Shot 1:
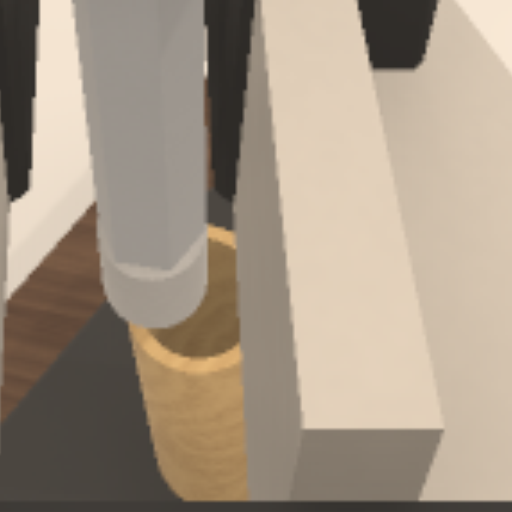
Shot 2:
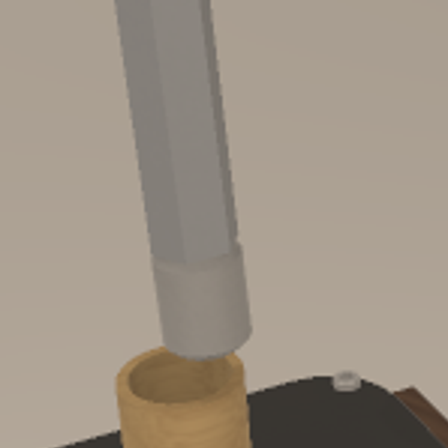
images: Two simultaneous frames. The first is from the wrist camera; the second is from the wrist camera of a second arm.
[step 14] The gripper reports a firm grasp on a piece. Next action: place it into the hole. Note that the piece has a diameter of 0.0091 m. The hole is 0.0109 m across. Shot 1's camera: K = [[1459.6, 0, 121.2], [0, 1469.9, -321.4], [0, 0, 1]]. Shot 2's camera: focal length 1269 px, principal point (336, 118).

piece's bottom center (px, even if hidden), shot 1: (155, 280)
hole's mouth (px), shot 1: (198, 296)
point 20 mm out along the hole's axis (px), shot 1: (183, 181)
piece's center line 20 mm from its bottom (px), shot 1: (147, 164)
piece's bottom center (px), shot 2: (208, 343)
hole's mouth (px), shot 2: (180, 375)
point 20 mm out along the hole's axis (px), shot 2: (162, 200)
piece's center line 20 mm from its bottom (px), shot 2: (184, 161)
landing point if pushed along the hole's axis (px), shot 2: (212, 379)
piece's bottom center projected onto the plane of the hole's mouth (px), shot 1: (159, 302)
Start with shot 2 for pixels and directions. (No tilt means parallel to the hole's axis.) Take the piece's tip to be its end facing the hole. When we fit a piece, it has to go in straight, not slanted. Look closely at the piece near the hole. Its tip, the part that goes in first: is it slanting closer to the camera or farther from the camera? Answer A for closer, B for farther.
A
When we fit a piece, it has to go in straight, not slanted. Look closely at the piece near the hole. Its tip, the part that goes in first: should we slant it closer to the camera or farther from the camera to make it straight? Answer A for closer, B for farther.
B
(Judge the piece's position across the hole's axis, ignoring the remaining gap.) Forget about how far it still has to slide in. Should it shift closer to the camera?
No
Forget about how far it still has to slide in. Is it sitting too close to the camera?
Yes
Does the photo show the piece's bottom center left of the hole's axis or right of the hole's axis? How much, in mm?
3.2 mm right
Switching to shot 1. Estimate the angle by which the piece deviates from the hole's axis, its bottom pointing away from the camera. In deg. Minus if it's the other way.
+1
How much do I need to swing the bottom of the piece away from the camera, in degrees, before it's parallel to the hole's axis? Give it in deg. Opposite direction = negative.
-1
